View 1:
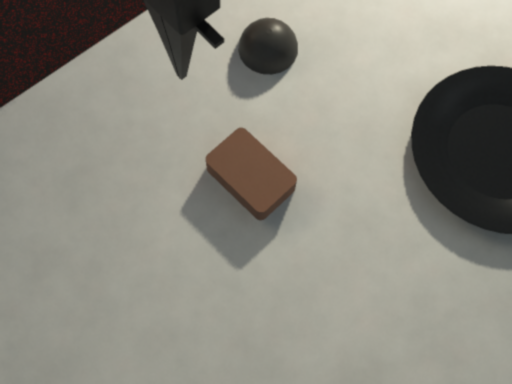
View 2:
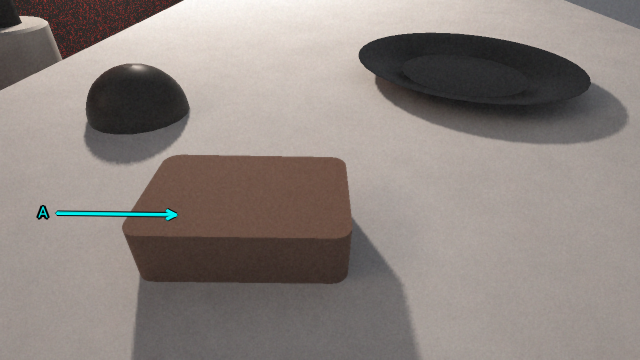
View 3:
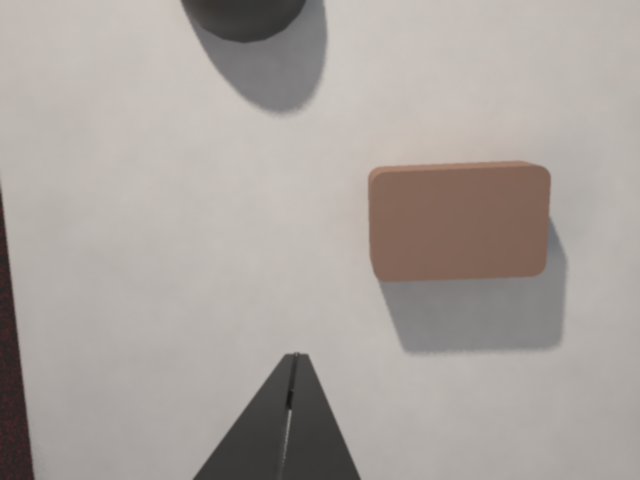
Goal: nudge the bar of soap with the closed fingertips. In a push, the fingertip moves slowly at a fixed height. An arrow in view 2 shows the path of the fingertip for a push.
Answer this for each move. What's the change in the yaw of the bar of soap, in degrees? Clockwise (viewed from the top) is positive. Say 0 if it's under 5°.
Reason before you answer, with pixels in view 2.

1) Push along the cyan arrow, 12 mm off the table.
Center of mass: [250, 213]
Path: [57, 213] to [175, 214]
The line of the push goes through the center of mass.
That leaves almost no lever to turn it.
Answer: 0
